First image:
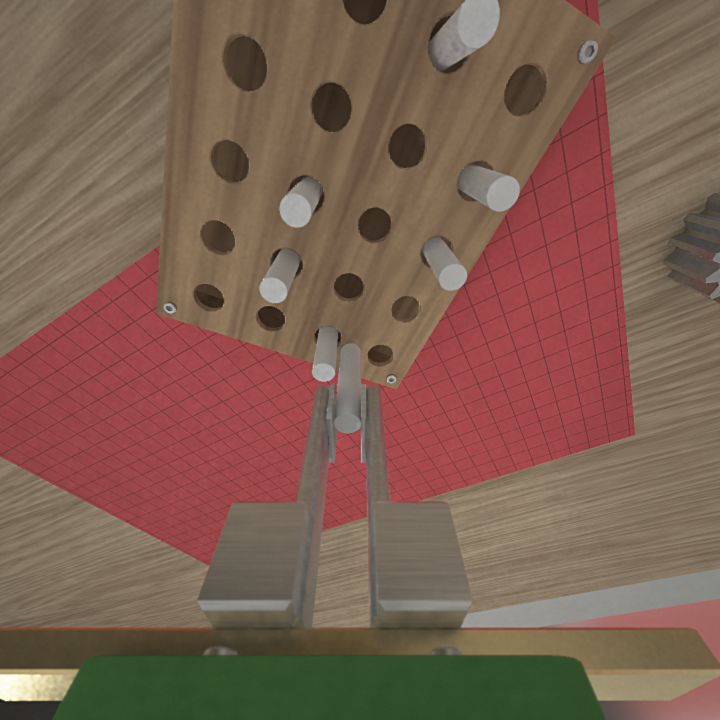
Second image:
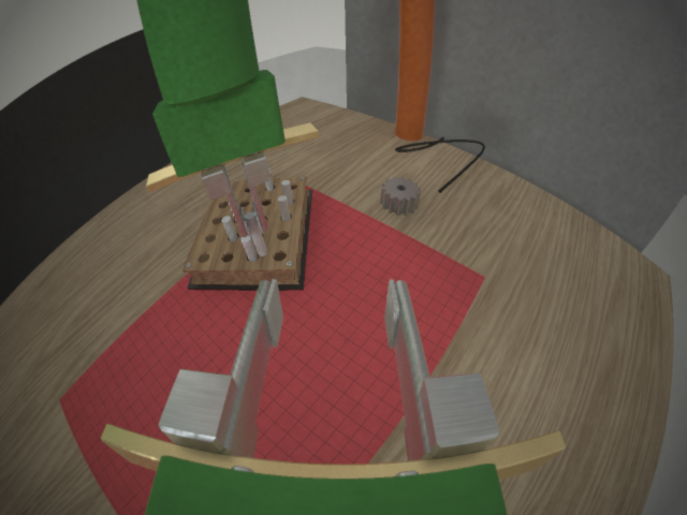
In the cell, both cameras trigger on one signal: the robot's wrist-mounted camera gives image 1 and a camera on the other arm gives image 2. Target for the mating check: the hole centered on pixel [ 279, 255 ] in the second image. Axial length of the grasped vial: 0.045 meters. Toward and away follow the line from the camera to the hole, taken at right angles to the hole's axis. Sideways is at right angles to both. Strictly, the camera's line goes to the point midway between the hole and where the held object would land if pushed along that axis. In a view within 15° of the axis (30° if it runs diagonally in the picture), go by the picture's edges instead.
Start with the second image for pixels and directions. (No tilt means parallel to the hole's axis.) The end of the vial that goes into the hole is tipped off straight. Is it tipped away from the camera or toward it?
toward
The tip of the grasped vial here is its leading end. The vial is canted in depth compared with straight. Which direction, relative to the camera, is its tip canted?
Toward the camera
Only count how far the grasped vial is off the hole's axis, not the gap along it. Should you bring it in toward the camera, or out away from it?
In toward the camera
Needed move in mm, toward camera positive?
5.7 mm
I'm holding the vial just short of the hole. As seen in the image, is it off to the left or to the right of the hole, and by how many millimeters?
To the left, 13.6 mm
